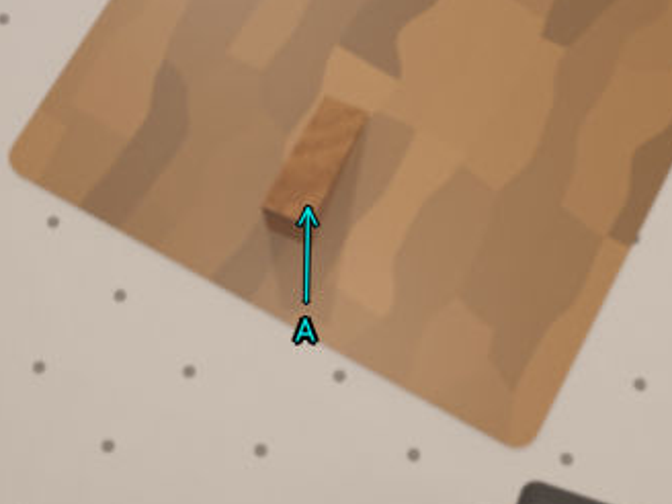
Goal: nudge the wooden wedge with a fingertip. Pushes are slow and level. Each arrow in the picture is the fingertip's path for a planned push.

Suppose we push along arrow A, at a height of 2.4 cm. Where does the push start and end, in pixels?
From (306, 301) to (308, 208)

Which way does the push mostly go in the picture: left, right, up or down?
up

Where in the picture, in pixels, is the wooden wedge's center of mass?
(309, 181)

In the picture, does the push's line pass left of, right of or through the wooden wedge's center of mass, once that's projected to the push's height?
Through it

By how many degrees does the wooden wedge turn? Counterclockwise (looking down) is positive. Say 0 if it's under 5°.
0
